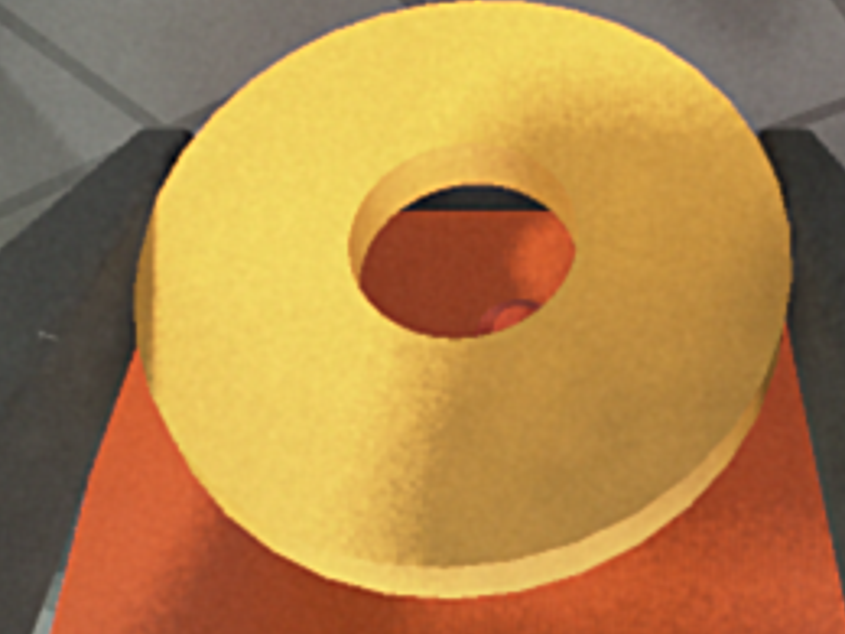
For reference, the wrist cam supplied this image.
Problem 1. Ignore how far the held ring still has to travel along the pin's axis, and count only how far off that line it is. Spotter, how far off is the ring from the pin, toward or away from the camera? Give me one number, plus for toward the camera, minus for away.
+1 mm
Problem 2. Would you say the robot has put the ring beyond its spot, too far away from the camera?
No
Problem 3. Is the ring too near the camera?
Yes
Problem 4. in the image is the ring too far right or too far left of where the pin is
too far left
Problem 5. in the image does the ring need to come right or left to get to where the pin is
right
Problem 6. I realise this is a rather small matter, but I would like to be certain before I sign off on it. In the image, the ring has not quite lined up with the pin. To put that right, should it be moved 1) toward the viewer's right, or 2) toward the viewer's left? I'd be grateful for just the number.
1
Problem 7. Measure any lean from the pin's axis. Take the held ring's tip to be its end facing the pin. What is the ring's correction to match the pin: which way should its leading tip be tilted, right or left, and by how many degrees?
Left, 2 degrees
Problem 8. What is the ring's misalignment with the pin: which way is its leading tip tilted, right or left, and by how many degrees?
Right, 2 degrees
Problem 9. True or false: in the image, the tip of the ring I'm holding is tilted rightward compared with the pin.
True
